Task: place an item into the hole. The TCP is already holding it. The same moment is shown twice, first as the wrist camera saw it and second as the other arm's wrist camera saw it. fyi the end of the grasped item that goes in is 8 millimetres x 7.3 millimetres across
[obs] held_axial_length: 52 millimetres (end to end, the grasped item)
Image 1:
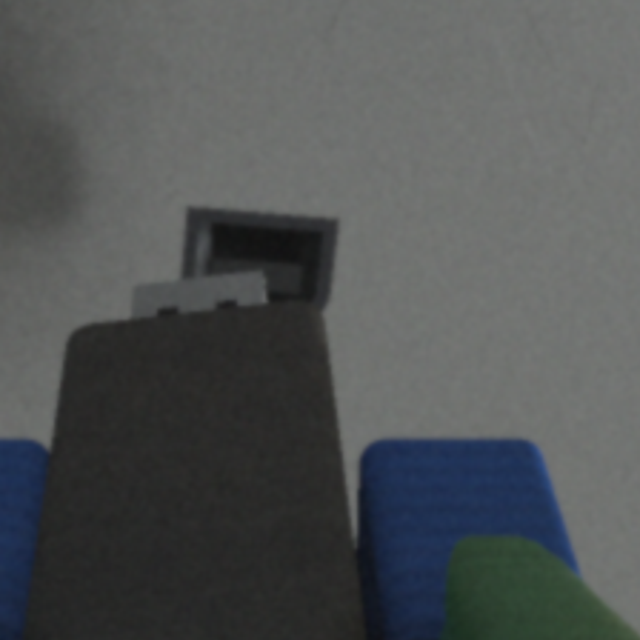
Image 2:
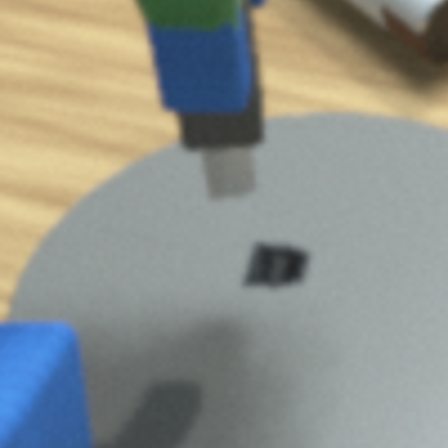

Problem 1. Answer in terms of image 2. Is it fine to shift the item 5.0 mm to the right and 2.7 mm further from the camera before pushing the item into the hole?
No. Roll the item 12.2° clockwise, as seen from its rear end. Then make that move, and guide it straight in.
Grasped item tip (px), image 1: (205, 331)
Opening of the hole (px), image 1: (256, 279)
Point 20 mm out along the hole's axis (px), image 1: (262, 388)
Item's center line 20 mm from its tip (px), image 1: (205, 465)
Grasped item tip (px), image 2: (233, 181)
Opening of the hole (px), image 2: (277, 265)
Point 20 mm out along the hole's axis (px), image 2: (264, 173)
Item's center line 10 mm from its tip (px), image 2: (225, 131)
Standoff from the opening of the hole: 21.3 mm
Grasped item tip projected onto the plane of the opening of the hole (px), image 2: (249, 280)
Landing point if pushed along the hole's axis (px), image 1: (205, 221)
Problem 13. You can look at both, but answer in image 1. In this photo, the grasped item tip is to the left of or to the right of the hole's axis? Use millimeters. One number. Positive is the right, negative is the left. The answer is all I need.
-3.5
